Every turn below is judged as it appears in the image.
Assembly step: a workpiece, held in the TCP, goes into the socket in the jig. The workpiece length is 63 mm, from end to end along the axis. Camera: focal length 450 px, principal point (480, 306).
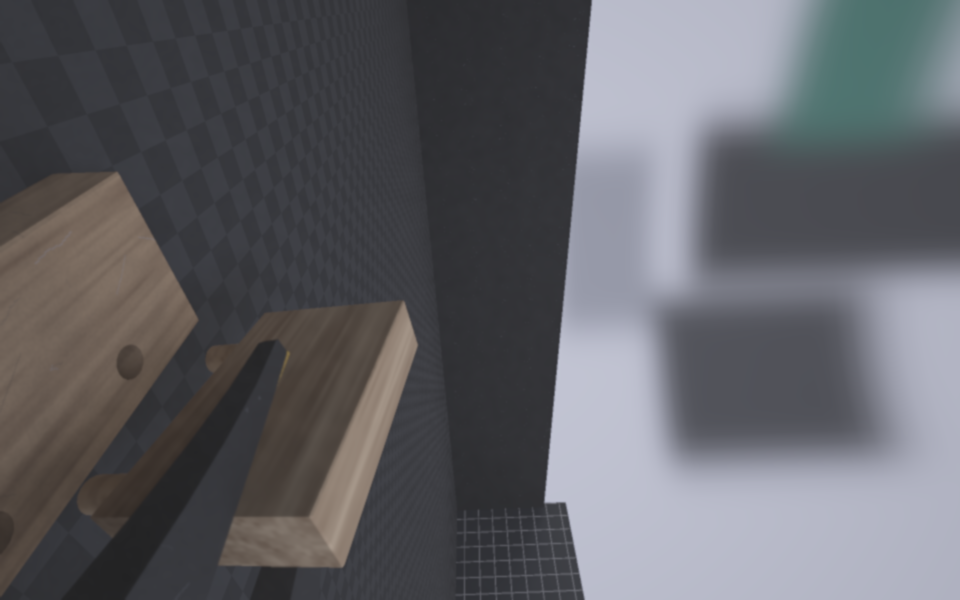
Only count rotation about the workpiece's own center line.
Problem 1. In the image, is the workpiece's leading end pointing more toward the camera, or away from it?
Away
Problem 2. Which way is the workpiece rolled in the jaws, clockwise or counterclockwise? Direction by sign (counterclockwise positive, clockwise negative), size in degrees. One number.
-11
